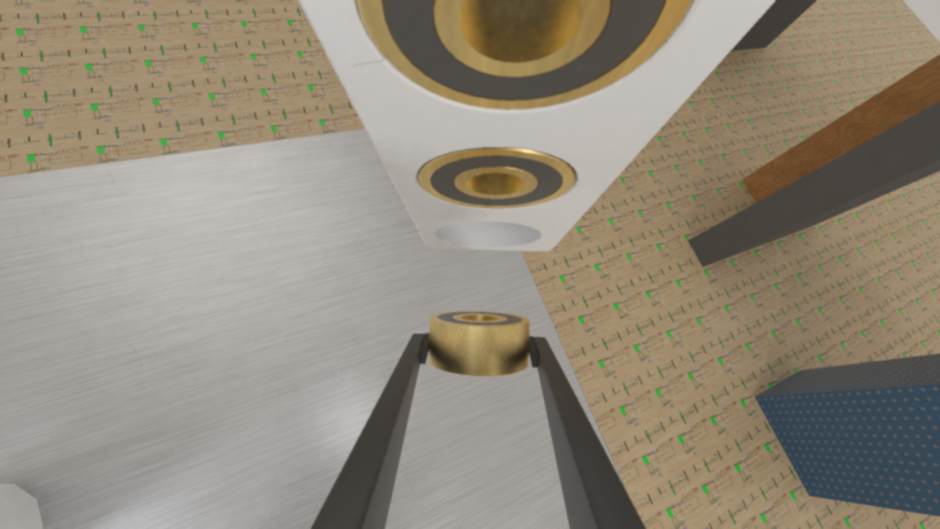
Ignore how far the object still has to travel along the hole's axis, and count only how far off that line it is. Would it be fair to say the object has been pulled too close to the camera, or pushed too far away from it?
pushed
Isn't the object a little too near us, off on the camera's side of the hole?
No
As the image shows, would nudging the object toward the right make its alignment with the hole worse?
No
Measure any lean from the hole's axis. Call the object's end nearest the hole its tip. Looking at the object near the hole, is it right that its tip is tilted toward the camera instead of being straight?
Yes
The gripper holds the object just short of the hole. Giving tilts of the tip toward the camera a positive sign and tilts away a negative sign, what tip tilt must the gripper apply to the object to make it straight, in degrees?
-11.6°
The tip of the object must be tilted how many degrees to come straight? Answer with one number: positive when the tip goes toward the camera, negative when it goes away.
-11.6°
